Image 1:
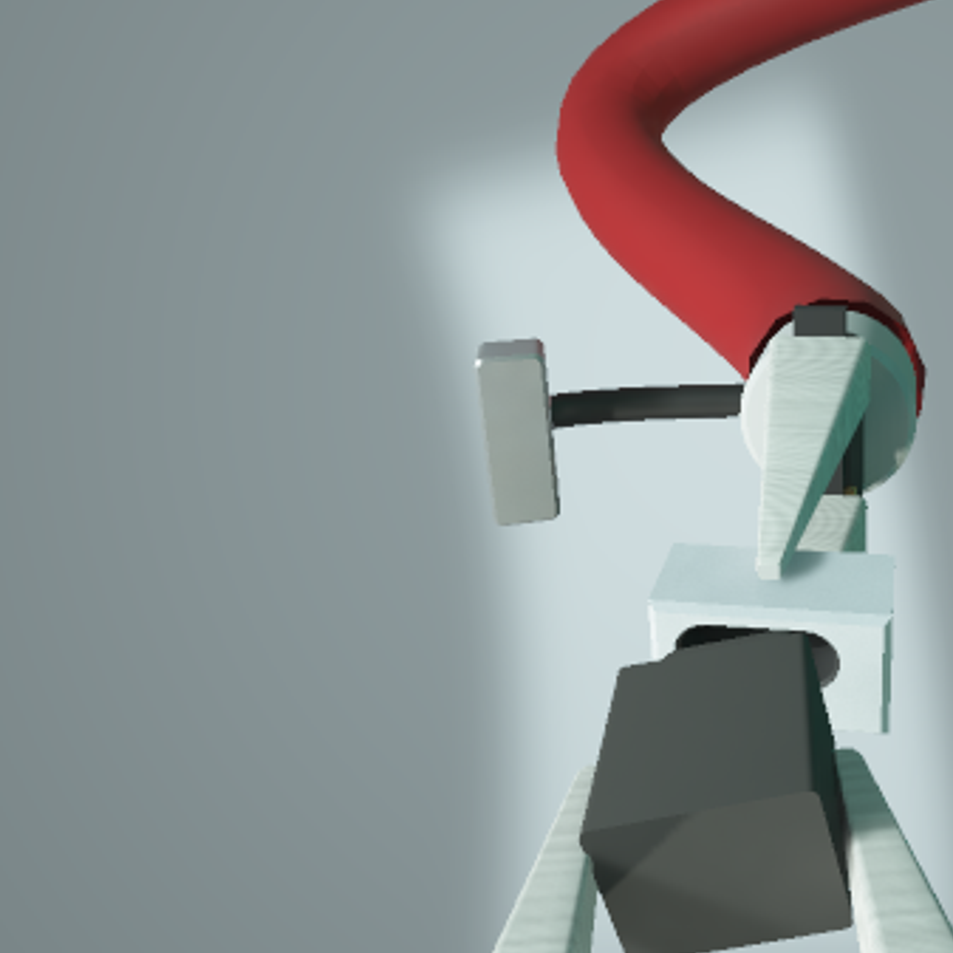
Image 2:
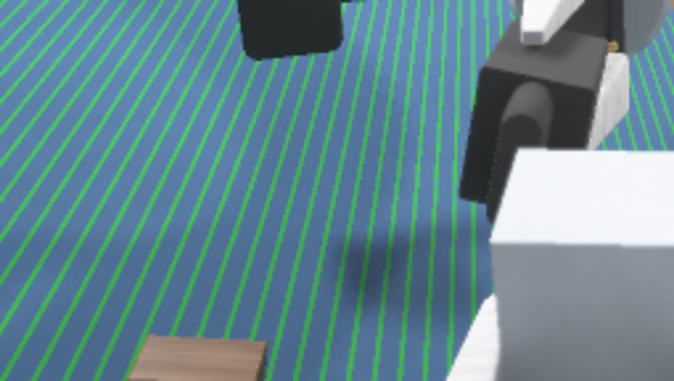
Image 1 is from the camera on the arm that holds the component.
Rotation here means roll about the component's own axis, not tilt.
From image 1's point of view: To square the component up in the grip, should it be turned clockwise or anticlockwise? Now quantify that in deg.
12° clockwise

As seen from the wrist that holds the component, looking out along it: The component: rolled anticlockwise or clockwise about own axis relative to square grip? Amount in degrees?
12° anticlockwise
